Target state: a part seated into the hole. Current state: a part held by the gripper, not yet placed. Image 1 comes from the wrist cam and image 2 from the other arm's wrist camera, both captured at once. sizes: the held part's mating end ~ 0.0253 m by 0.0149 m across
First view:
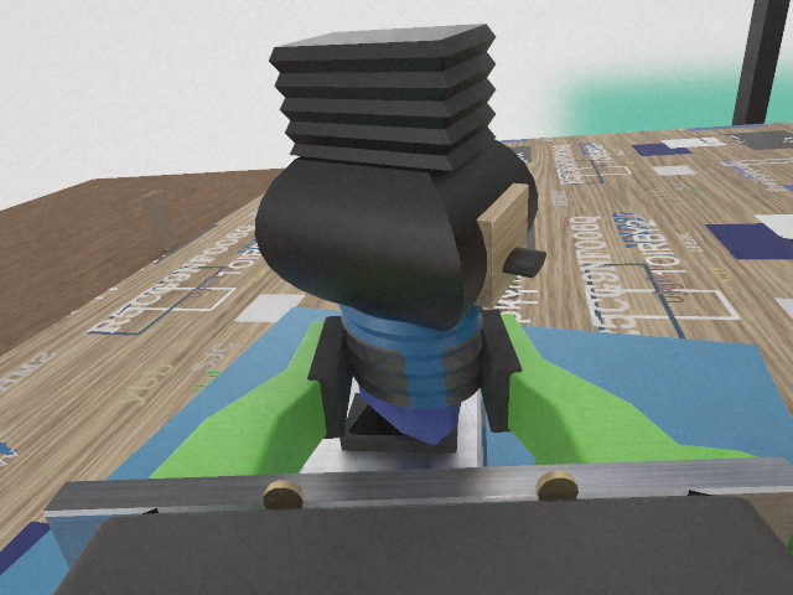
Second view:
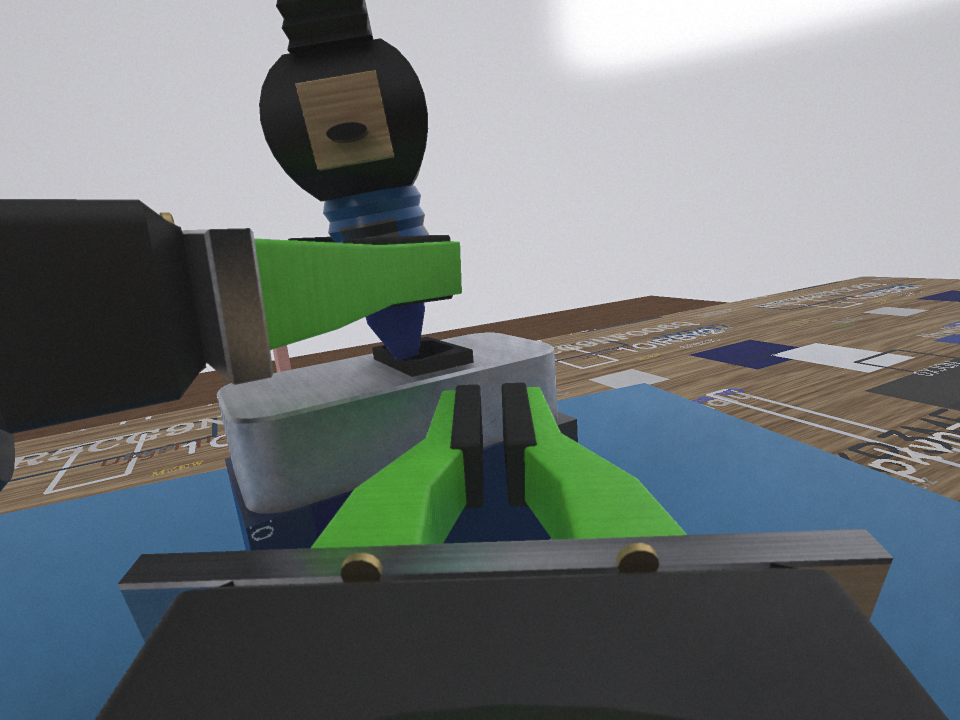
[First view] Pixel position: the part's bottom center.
(422, 430)
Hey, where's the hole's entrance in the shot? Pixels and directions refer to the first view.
(401, 415)
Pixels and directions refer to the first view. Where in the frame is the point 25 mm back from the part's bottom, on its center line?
(413, 353)
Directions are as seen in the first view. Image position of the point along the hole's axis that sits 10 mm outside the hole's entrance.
(397, 384)
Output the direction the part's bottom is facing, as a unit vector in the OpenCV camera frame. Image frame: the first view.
[0.10, 0.83, 0.54]
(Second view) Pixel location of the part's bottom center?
(407, 353)
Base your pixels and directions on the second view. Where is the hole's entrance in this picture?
(419, 348)
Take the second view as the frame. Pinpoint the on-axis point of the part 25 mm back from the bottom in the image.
(386, 263)
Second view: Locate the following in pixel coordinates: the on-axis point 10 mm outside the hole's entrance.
(415, 314)
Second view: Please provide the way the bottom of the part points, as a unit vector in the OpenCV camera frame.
[0.18, 0.93, 0.32]
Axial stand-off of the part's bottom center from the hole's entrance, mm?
1 mm
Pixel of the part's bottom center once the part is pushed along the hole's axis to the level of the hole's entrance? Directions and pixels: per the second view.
(407, 355)
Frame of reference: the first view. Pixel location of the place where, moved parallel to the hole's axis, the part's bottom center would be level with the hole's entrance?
(422, 432)
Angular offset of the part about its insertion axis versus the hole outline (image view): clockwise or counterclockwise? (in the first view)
clockwise
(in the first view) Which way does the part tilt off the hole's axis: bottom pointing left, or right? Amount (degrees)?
1° right
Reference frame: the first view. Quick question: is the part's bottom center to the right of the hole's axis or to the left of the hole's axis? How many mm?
5 mm right
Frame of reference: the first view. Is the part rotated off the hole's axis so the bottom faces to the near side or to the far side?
Far side
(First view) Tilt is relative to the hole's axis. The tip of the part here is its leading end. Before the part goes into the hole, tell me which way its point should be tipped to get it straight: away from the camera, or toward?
Toward
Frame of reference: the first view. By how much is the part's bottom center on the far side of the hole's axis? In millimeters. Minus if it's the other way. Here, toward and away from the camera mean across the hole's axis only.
-8
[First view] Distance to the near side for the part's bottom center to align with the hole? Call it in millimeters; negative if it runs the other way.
-8
